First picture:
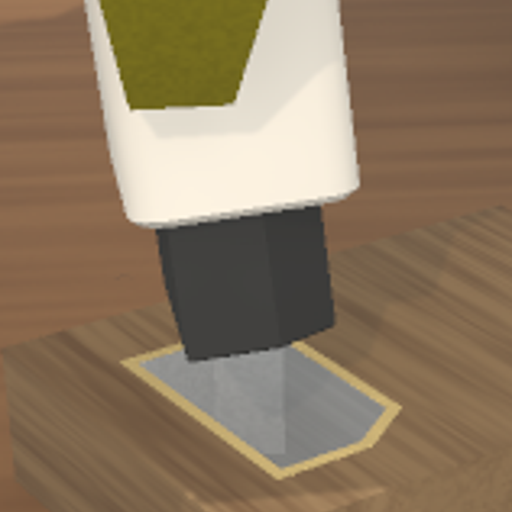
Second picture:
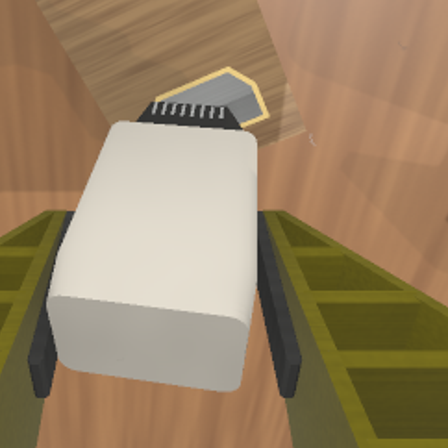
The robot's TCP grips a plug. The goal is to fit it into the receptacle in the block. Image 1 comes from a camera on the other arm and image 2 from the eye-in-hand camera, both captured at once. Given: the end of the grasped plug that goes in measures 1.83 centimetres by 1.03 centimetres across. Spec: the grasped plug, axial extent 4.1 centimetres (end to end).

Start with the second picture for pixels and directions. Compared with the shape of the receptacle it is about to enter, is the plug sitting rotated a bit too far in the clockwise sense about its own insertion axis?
Yes
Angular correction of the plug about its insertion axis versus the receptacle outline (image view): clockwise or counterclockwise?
counterclockwise
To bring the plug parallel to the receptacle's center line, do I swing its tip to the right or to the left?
left
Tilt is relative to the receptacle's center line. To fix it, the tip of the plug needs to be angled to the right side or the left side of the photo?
It needs to be angled to the left side.
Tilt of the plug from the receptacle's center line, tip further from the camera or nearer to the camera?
nearer
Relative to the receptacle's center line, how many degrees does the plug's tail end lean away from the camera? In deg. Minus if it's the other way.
4
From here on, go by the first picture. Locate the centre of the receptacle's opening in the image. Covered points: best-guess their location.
[270, 393]
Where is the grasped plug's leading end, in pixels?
[249, 311]
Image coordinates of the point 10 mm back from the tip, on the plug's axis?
[229, 172]
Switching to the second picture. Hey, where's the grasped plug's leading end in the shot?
[188, 128]
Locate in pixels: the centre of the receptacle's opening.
[205, 110]
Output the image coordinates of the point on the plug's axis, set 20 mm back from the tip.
[173, 208]
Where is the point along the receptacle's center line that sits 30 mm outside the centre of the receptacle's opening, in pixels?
[221, 217]
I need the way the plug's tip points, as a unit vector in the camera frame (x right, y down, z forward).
[0.15, -0.57, 0.81]
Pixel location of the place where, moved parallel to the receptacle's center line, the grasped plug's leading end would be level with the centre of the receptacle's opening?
[187, 115]
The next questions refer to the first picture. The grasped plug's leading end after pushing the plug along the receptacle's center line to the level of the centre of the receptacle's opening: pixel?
[251, 374]
